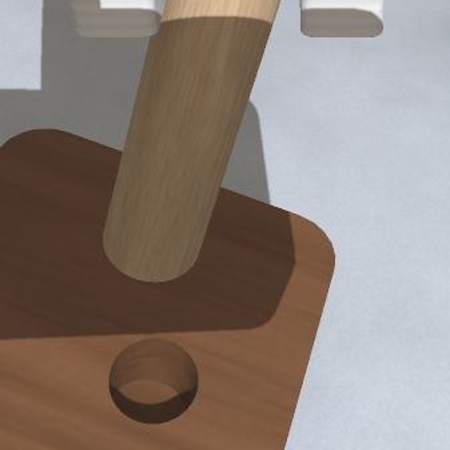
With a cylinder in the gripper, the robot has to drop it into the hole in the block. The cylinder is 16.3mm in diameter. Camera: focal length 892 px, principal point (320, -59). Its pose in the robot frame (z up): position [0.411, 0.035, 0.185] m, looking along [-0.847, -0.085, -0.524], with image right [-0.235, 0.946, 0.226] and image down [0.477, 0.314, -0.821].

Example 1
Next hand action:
Tilt the cylinder's rear end 3 deg left, pivoting on its bottom. Shift the cylinder 5.4 mm right and 2.9 mm to the near side. Then slide it straight in.

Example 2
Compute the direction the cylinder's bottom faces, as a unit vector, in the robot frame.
[0.05, -0.05, -1.00]

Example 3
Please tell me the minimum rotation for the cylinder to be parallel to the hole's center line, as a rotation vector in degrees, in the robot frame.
[3, 3, 0]

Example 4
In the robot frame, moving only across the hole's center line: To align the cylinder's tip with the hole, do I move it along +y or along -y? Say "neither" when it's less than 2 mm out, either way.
+y
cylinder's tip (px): (152, 240)
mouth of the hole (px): (154, 379)
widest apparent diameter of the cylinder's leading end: 97 px
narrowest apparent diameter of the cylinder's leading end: 79 px
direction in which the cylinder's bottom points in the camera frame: [-0.28, 0.83, 0.49]
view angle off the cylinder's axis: 40 deg
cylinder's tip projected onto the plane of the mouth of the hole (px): (128, 360)
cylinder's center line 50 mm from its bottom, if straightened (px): (198, 6)
